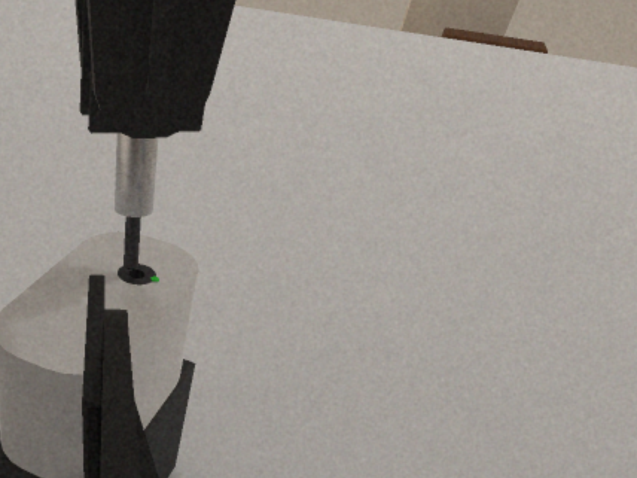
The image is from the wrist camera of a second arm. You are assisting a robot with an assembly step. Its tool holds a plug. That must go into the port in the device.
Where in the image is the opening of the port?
(136, 274)

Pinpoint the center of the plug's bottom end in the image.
(130, 267)

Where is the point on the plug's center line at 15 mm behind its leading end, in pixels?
(133, 205)

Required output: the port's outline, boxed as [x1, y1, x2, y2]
[128, 269, 145, 278]

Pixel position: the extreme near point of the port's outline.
(136, 278)

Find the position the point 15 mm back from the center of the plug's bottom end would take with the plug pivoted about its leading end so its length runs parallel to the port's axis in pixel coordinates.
(136, 207)

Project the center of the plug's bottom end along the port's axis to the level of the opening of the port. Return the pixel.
(129, 274)

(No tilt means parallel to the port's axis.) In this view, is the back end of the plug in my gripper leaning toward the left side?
Yes

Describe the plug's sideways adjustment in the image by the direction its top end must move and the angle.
Right, 2.4°

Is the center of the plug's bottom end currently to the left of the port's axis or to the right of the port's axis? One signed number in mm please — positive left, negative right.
+2

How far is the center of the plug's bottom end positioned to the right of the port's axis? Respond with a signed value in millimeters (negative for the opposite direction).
-2

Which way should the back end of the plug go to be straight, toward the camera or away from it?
Toward the camera, by 4.9°.

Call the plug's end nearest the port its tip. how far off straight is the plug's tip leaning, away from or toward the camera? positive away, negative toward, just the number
-4.9°

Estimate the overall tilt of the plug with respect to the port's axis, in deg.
5.5
